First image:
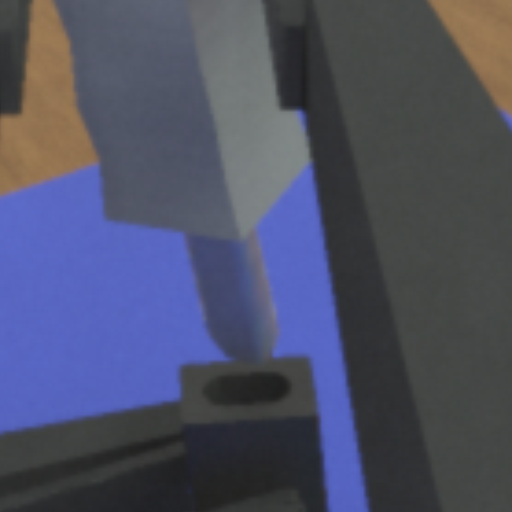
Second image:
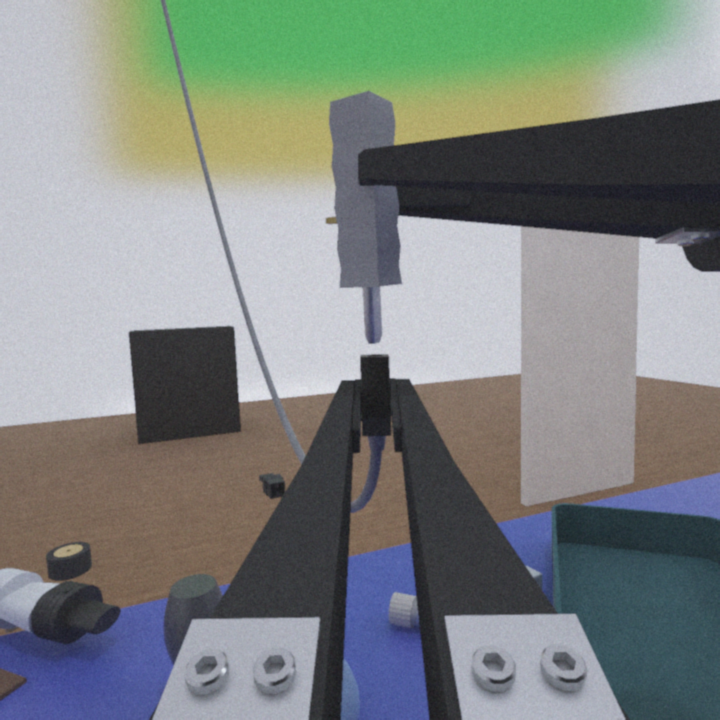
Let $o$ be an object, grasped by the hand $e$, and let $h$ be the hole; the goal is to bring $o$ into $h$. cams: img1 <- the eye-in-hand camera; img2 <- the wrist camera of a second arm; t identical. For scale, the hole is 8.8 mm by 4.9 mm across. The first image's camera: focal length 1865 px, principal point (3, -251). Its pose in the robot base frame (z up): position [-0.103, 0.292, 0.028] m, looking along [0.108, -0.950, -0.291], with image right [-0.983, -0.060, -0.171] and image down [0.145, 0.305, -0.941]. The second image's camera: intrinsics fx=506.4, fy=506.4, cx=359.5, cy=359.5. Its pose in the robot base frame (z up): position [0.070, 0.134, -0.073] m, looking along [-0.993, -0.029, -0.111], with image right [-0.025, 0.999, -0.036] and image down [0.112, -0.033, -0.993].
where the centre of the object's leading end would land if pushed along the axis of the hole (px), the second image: (374, 355)

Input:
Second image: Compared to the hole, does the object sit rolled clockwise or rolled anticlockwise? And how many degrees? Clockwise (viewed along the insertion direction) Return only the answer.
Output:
32 degrees clockwise

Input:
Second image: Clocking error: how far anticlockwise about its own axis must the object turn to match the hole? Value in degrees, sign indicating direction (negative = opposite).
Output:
32
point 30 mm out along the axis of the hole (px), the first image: (217, 121)
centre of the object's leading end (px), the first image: (247, 353)
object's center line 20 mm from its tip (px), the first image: (207, 176)
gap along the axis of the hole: 4.1 mm
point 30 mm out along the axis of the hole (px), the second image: (371, 263)
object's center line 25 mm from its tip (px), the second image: (370, 266)

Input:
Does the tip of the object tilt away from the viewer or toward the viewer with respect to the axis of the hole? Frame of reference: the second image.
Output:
away
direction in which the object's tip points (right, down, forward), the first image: [0.23, 0.94, 0.27]
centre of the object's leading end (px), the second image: (374, 343)

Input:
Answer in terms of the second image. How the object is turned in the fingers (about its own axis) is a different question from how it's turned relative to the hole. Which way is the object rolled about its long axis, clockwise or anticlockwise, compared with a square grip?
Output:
clockwise

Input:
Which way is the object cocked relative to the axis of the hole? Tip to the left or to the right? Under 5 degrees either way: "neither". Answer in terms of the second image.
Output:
neither

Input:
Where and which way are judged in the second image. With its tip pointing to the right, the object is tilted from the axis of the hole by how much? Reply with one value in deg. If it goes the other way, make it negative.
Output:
1
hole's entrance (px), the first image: (247, 388)
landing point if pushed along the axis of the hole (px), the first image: (251, 388)
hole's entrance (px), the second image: (374, 355)

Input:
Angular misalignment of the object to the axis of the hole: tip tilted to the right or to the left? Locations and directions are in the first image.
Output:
right

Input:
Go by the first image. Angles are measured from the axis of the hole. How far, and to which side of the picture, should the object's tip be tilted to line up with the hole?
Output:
6° to the left
